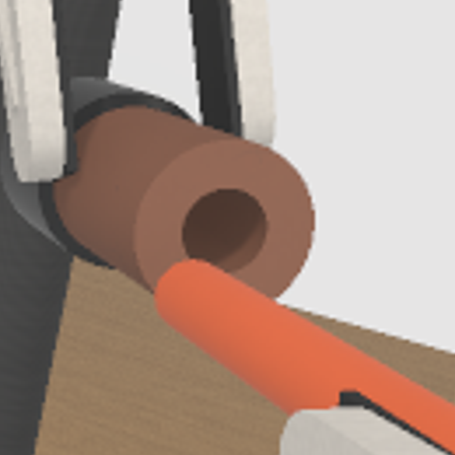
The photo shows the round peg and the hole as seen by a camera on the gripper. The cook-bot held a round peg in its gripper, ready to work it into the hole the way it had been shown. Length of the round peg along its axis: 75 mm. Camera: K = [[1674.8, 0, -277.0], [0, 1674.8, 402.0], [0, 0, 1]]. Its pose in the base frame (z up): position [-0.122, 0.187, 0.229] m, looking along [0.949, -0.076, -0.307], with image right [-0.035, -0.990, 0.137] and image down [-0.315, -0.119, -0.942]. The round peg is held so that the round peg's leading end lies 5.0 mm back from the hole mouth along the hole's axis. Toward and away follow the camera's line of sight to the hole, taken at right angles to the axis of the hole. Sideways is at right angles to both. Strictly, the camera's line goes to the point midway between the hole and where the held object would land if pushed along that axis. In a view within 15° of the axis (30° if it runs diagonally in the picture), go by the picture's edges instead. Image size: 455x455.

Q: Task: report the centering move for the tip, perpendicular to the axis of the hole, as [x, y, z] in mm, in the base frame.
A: [0.3, -3.7, 5.7]
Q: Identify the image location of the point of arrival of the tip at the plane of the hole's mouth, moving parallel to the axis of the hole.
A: (174, 284)
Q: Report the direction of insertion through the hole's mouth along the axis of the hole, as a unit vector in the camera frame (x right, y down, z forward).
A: [-0.04, -0.26, 0.96]
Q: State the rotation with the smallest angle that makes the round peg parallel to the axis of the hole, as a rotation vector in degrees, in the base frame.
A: [0, 0, 1]
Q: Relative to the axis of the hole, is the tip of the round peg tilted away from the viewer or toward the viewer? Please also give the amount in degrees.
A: 1 deg away
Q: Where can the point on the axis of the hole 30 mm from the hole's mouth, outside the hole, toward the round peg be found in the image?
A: (352, 295)
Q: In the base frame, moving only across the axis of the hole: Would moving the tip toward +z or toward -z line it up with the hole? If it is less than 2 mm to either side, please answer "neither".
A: +z
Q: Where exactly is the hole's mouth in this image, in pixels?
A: (224, 231)
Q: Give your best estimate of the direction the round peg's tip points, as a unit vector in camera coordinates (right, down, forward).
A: [-0.03, -0.26, 0.97]
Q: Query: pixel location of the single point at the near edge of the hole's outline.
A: (189, 210)
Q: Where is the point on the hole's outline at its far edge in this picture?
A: (259, 251)
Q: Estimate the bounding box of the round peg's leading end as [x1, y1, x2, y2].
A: [155, 259, 226, 330]
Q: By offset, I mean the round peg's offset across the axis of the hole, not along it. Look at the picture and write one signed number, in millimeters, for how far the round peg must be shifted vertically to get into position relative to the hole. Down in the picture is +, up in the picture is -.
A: -7 mm
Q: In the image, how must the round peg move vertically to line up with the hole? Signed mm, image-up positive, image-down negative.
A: +7 mm
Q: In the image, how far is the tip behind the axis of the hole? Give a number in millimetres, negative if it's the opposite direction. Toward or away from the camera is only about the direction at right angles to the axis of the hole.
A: -1
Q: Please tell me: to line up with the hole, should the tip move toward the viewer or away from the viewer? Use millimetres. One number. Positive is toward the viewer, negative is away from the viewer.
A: -1
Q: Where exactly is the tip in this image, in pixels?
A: (190, 295)
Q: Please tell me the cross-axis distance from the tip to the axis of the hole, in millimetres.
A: 7
